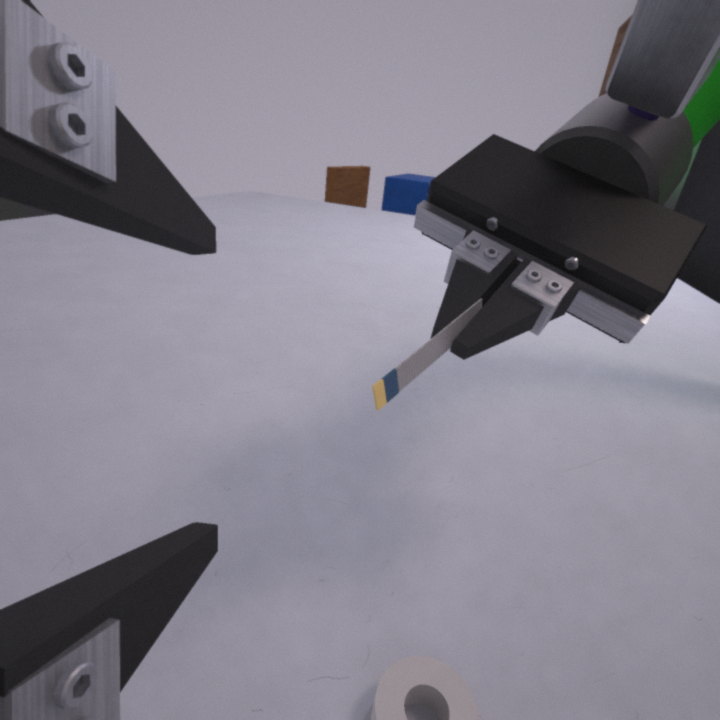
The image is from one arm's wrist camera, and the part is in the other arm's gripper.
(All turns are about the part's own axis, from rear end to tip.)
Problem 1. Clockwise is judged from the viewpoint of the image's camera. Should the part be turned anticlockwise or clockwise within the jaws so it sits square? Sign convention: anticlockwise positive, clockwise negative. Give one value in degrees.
-17
